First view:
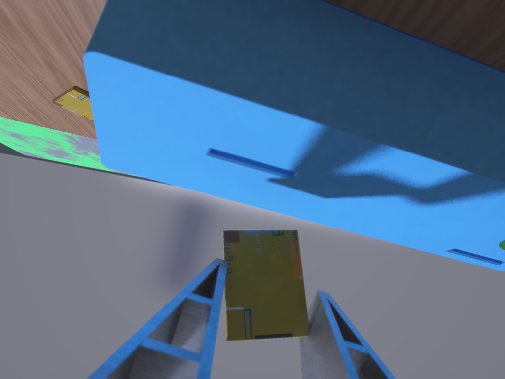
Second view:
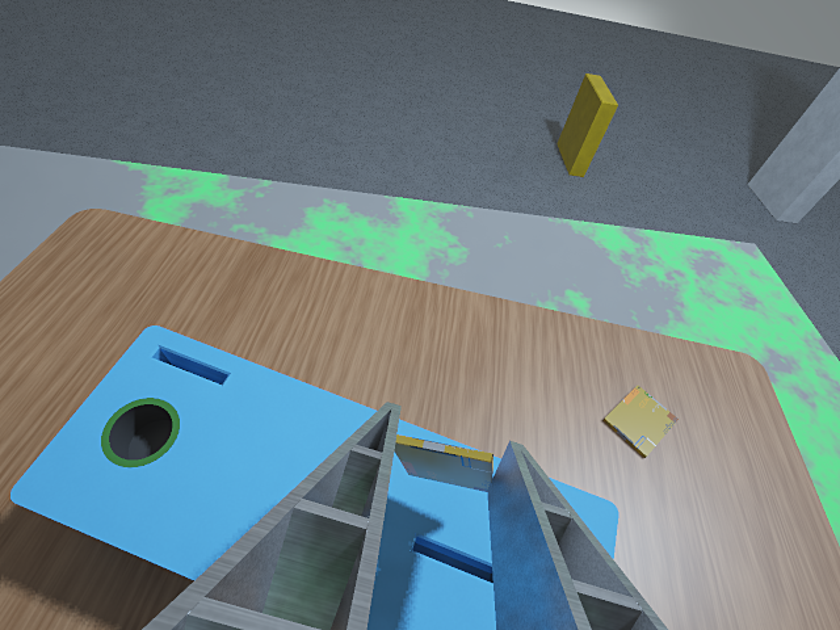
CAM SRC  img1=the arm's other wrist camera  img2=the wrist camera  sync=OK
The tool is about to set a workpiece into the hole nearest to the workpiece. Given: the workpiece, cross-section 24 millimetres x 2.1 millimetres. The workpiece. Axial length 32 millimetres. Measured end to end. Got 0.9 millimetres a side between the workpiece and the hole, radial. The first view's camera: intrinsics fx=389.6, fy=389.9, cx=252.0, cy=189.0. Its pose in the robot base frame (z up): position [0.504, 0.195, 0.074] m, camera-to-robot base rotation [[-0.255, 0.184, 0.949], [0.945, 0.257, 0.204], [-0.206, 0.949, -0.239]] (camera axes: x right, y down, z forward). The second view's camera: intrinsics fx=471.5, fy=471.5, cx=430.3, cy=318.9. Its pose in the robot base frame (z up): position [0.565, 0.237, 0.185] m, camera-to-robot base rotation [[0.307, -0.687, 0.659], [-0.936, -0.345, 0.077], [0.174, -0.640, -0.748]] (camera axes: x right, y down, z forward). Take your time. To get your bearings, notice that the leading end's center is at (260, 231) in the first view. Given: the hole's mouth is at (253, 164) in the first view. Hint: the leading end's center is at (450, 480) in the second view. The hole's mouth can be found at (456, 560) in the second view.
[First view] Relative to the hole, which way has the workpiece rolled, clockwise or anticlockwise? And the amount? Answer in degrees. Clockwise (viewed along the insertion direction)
anticlockwise, 6°

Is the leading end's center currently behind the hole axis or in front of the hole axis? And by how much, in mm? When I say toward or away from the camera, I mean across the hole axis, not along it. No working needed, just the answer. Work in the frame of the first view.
behind, 18.5 mm

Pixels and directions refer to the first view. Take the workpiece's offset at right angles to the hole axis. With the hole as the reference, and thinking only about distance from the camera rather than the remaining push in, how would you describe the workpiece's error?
Further from the camera than the target

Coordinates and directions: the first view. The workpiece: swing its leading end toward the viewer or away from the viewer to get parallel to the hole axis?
toward

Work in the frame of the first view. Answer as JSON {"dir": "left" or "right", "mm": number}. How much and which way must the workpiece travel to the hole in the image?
{"dir": "left", "mm": 5.5}
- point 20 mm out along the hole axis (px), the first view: (241, 230)
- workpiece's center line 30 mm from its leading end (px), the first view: (268, 331)
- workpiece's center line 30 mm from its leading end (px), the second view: (440, 449)
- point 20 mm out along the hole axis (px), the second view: (470, 552)
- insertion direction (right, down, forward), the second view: [-0.13, 0.53, 0.84]
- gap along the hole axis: 13.7 mm
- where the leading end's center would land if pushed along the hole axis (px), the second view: (443, 491)
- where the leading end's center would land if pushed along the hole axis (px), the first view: (266, 191)
